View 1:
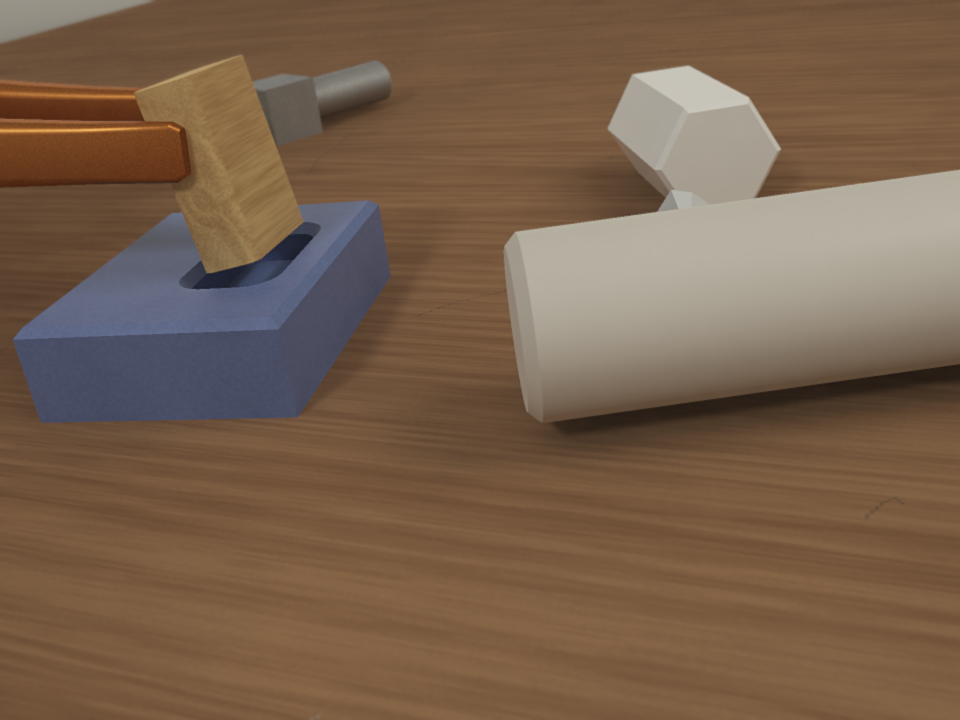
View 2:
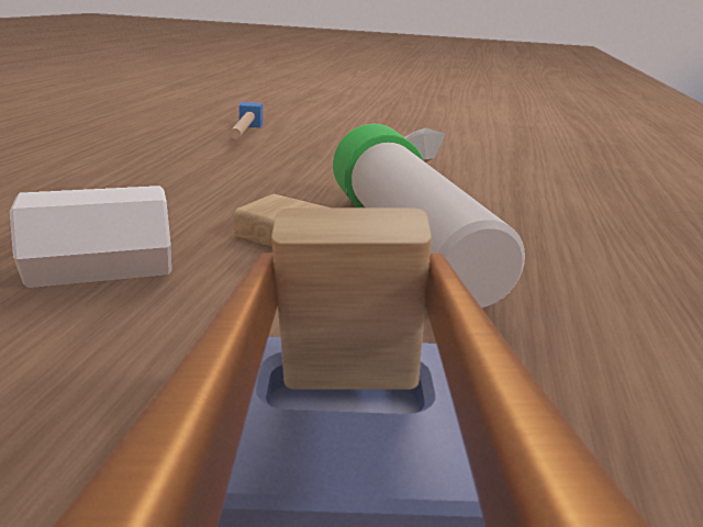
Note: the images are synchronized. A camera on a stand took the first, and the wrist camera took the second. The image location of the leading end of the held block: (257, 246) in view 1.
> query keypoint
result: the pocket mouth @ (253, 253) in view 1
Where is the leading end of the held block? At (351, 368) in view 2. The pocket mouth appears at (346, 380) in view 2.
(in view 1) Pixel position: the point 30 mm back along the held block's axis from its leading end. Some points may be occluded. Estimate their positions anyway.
(201, 101)
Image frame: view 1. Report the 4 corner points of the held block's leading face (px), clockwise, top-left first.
(202, 275), (256, 232), (306, 219), (258, 261)
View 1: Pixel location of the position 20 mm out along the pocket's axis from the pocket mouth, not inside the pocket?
(231, 157)
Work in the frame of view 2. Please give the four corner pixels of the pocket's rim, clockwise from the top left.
(272, 354), (419, 360), (428, 408), (262, 402)
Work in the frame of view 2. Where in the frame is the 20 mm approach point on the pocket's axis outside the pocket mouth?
(350, 295)
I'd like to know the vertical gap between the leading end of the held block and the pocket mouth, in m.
0.002 m
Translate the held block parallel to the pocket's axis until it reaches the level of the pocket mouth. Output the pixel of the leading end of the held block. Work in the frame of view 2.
(351, 375)
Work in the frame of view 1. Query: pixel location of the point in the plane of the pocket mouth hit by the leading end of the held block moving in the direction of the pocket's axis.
(259, 254)
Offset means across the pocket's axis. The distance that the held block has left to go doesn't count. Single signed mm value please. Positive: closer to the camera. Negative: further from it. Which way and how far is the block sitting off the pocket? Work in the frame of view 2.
-2
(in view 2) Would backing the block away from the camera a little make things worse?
Yes
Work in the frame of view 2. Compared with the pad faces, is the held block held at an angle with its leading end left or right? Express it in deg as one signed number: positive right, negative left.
0
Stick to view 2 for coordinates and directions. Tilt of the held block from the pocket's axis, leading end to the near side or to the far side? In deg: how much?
Far side, 11°
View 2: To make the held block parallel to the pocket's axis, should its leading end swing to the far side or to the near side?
Near side
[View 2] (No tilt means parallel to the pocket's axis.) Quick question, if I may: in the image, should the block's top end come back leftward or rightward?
It should come back 2° rightward.
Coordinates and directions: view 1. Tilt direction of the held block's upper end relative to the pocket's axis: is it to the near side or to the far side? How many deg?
Far side, 7°
